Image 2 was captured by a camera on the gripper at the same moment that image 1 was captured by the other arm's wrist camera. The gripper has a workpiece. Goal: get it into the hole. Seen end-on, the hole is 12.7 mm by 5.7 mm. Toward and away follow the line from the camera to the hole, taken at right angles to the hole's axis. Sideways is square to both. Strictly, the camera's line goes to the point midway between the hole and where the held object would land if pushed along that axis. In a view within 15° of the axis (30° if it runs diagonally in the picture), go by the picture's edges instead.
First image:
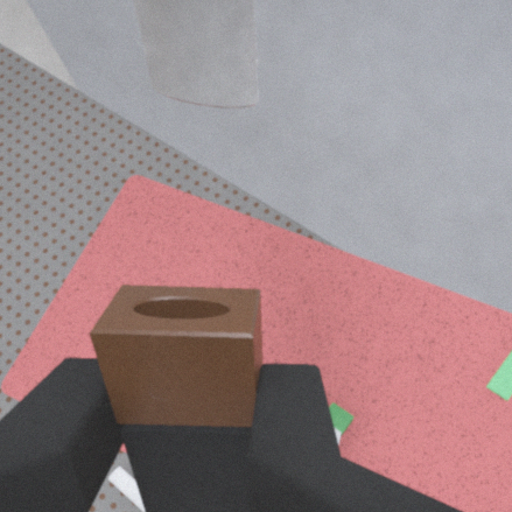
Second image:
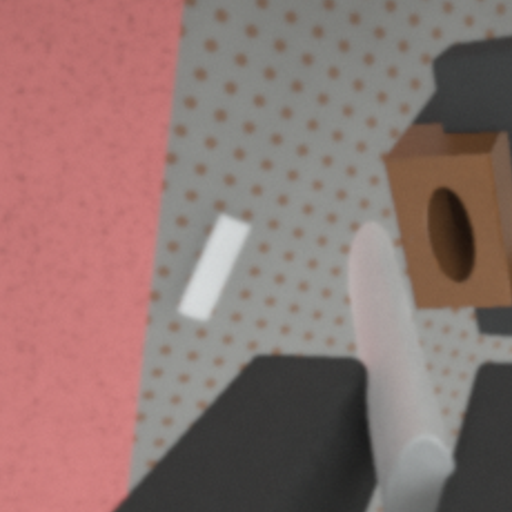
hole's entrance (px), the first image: x=181, y=307
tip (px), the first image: x=204, y=94
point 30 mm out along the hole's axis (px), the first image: x=134, y=2
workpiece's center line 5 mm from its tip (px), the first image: x=197, y=37
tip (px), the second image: x=371, y=276
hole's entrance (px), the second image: x=450, y=237
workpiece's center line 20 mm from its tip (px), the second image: x=390, y=362
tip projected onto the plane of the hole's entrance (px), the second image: x=416, y=199
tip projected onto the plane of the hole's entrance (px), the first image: x=222, y=296

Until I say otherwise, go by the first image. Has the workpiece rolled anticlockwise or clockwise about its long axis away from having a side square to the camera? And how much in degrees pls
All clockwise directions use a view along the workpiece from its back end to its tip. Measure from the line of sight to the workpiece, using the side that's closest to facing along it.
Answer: 23 degrees clockwise

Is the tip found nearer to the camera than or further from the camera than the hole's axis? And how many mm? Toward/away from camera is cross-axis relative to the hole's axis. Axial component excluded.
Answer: 2 mm further

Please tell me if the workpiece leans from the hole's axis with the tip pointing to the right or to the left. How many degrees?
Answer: 3 degrees right

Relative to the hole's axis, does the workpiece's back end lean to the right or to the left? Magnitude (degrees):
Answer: 3 degrees left

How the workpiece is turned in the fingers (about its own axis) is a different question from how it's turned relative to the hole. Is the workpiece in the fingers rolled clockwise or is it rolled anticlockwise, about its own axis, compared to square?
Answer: clockwise

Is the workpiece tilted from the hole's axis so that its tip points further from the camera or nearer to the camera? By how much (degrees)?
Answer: 18 degrees further

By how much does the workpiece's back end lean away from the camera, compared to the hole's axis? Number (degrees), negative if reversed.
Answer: -18

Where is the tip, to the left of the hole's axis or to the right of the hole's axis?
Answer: right

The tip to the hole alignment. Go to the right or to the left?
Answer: left

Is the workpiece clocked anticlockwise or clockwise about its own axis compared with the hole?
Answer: clockwise

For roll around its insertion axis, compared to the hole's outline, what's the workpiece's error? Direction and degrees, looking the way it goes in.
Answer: Clockwise 13°

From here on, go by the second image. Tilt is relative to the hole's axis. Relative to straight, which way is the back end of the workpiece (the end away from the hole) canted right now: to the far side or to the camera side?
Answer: Camera side

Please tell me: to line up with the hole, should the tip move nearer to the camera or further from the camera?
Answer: further

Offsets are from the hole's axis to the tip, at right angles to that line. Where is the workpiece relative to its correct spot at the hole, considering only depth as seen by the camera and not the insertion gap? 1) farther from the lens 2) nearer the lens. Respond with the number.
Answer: 2
